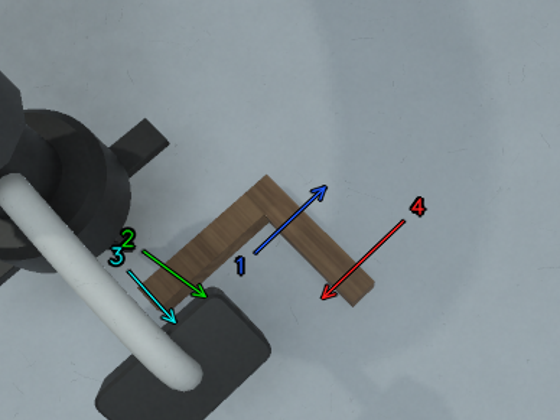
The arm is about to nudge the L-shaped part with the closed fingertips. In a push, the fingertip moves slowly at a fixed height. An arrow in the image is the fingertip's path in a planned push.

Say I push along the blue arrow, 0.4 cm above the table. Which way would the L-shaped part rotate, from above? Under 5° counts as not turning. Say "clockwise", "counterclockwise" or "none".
none
